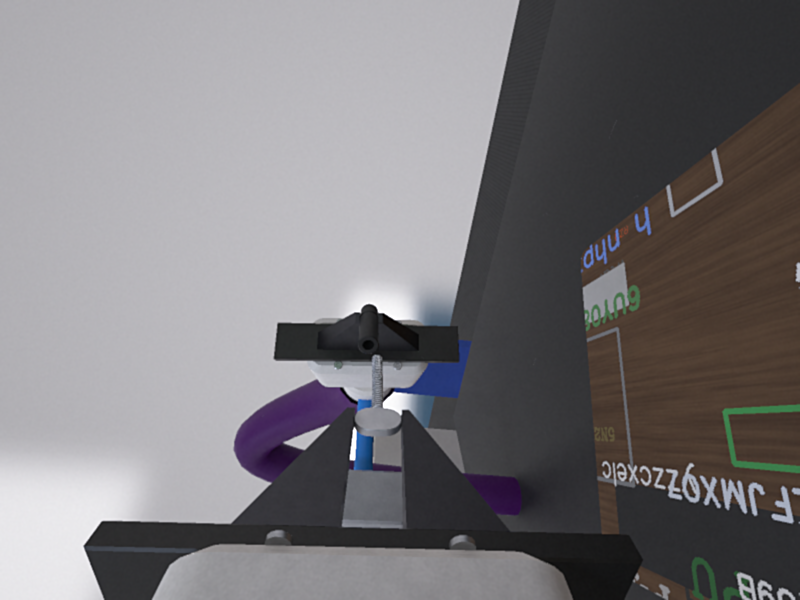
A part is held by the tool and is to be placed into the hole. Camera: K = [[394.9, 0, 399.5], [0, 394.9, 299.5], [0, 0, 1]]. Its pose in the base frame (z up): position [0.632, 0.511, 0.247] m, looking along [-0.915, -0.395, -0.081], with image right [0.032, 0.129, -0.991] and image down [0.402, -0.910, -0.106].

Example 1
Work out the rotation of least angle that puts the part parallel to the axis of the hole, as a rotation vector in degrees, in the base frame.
[0, 0, 0]
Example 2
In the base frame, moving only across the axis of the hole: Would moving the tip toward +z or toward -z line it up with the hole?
+z
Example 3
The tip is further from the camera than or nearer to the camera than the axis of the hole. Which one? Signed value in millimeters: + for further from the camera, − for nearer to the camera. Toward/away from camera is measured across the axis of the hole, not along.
-0.3
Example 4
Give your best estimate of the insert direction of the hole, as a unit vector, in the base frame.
[-1.00, 0.00, 0.03]
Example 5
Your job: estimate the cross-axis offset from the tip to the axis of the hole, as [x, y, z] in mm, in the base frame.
[0.1, -0.6, 3.6]
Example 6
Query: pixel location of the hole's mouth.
(368, 345)
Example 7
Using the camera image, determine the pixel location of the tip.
(377, 358)
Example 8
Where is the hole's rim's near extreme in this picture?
(368, 340)
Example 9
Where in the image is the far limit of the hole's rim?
(368, 350)
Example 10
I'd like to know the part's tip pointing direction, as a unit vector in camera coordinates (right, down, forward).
[-0.06, -0.40, 0.91]
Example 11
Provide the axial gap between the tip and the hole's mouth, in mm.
10.9 mm
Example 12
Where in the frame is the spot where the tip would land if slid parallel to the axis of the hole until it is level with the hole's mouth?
(377, 344)
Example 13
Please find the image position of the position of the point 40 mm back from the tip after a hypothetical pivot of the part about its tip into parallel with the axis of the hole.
(378, 430)
